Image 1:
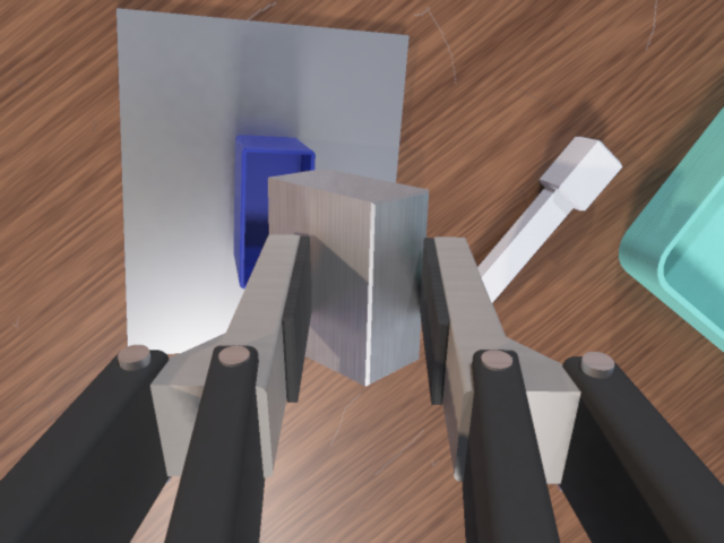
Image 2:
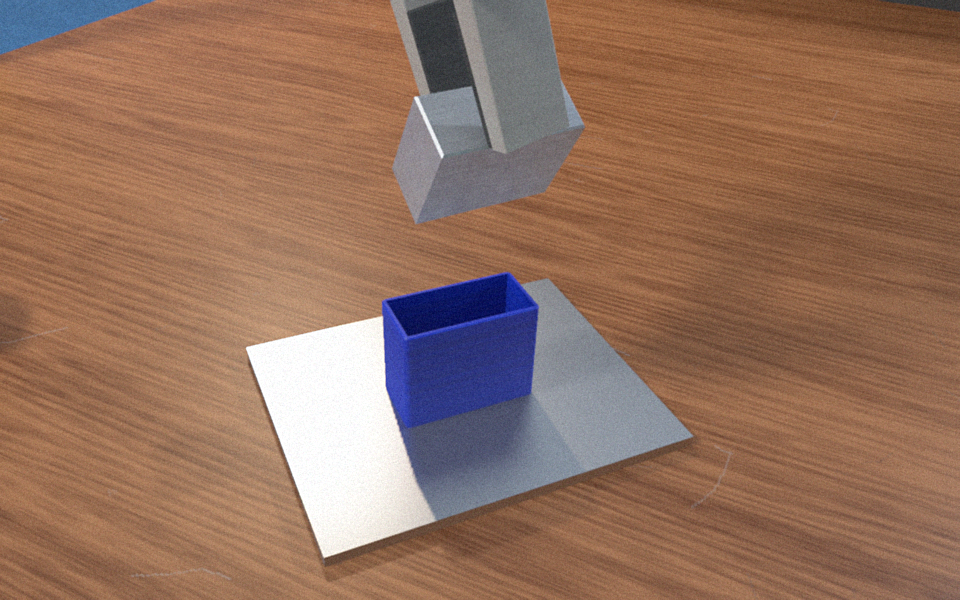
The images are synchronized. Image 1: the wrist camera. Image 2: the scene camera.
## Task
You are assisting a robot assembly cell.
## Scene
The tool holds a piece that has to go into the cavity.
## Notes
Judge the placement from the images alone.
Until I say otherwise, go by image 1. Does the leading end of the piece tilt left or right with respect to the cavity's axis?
Left
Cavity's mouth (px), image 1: (276, 221)

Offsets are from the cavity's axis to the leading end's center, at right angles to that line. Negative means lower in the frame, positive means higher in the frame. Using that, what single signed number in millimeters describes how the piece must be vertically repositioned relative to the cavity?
-1.8 mm

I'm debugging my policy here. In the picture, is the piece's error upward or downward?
Upward
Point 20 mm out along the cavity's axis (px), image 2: (461, 248)
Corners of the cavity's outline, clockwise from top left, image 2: (385, 300), (507, 273), (535, 305), (407, 336)
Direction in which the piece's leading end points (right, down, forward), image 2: [-0.26, 0.41, 0.88]
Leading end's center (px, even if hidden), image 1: (297, 253)
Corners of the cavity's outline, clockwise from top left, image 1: (246, 151), (311, 154), (304, 285), (243, 285)
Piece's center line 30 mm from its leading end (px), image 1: (386, 284)

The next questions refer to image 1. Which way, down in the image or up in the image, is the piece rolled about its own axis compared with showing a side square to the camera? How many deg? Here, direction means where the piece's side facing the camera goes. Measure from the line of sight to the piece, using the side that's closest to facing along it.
Down, 26°
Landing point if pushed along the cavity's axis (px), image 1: (277, 215)
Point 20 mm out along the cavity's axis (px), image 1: (285, 237)
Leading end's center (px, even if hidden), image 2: (469, 181)

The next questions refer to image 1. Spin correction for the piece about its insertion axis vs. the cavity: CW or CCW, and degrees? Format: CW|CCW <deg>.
CW 4
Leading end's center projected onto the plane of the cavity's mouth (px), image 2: (466, 302)
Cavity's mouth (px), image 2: (460, 303)
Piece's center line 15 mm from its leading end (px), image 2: (483, 152)

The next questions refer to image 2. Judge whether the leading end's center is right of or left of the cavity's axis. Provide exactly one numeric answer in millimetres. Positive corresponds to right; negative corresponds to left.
1.7
